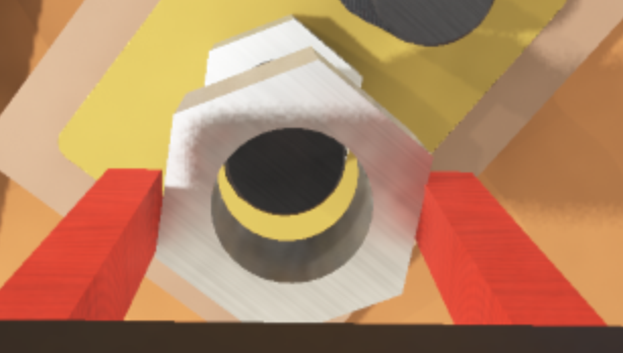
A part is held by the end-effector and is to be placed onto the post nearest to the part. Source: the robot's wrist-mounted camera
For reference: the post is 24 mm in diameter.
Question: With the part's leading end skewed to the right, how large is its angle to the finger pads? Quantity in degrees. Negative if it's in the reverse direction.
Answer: -2

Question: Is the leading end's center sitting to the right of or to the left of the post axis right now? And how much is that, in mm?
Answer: 0.1 mm right
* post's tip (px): x=285, y=158
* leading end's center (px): x=287, y=174
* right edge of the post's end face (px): x=343, y=158
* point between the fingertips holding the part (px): x=289, y=202
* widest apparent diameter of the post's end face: 116 px
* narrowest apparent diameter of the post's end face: 112 px

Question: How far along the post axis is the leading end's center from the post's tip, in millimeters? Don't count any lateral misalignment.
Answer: Hard to tell from nearly end-on: probably 6 to 22 mm. A side view would settle it.
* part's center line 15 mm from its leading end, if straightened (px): x=291, y=197
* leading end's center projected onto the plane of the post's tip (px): x=285, y=158
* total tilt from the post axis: 0 deg
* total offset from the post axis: 0.1 mm
